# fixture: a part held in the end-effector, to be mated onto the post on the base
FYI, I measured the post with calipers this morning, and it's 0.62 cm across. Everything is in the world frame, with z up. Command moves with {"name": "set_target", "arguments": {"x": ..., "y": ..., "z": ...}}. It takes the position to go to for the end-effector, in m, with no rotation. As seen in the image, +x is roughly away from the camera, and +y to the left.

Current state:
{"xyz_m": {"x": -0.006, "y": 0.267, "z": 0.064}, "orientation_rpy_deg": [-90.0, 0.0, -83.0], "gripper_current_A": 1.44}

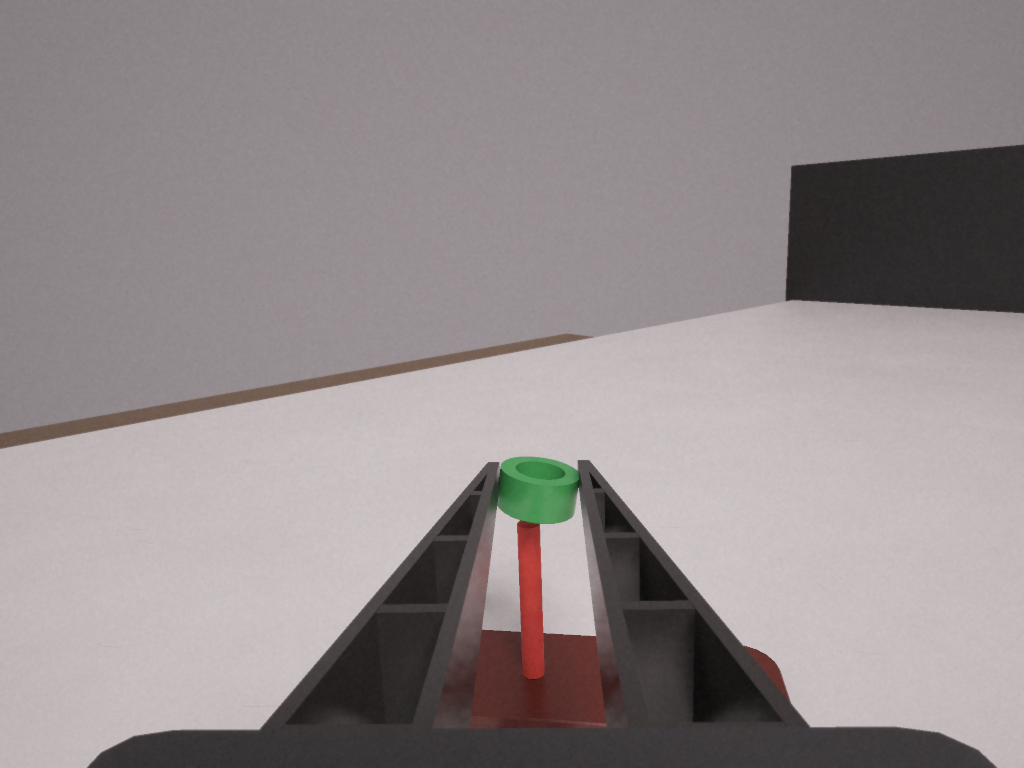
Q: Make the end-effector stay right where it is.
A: {"name": "set_target", "arguments": {"x": -0.006, "y": 0.267, "z": 0.064}}
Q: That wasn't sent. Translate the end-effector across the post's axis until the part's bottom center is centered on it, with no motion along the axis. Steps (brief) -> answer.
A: Now at {"x": -0.006, "y": 0.267, "z": 0.064}
Move by {"x": 0.004, "y": 0.003, "z": 0.000}
x: -0.006 + 0.004 = -0.002
y: 0.267 + 0.003 = 0.270
z: 0.064 + 0.000 = 0.064
Answer: {"name": "set_target", "arguments": {"x": -0.002, "y": 0.270, "z": 0.064}}
